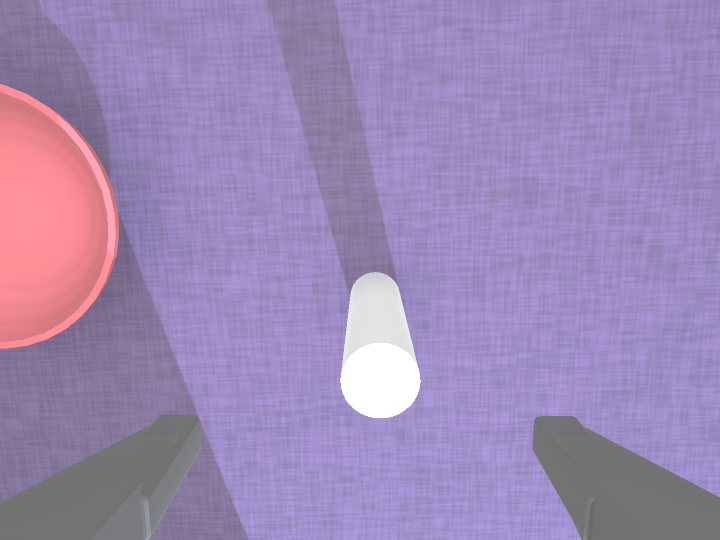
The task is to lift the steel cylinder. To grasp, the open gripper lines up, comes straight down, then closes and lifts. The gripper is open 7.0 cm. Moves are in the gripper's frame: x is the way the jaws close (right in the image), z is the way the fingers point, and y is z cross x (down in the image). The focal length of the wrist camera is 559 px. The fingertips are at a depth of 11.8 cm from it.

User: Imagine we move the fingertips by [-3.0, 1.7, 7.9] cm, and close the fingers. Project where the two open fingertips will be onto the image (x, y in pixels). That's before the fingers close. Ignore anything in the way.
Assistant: [185, 370] and [381, 371]

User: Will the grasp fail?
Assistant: Yes
